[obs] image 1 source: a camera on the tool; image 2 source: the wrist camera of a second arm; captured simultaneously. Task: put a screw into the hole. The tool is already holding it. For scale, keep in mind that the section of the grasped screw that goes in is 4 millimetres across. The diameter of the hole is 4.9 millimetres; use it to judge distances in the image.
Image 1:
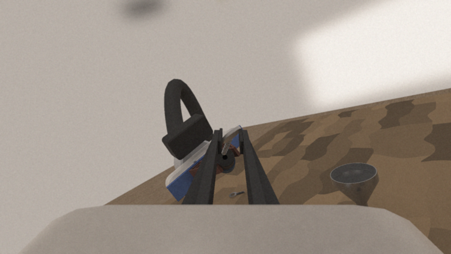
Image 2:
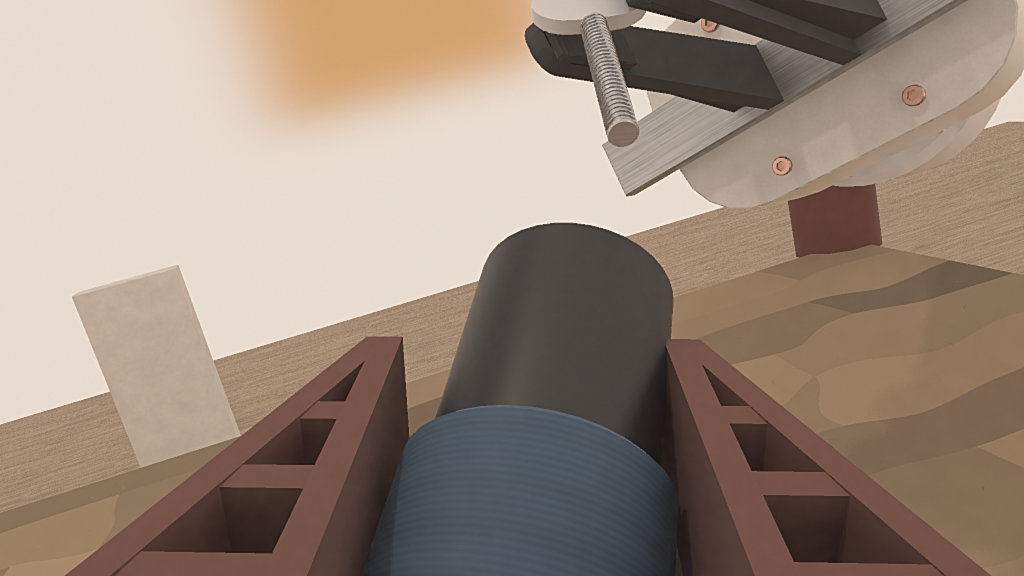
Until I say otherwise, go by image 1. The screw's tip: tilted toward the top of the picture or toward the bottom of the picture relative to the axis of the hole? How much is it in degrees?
9° down
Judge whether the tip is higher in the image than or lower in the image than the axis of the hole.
Lower
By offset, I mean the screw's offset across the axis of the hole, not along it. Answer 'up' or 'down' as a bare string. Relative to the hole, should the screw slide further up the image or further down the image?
up
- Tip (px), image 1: (223, 152)
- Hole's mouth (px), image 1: (225, 157)
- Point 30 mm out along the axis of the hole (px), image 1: (224, 149)
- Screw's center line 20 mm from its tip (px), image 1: (228, 142)
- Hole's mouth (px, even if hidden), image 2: (576, 292)
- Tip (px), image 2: (623, 134)
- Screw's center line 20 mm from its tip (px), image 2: (600, 50)
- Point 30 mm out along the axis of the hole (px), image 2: (611, 112)
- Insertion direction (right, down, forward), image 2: [-0.20, 0.71, -0.67]
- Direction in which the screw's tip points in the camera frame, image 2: [0.06, 0.71, -0.70]
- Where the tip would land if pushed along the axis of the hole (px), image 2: (593, 305)
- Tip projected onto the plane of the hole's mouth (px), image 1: (224, 159)
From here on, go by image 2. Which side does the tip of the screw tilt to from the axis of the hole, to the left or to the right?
Right
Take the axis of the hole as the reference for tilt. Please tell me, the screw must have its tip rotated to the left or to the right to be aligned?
To the left.
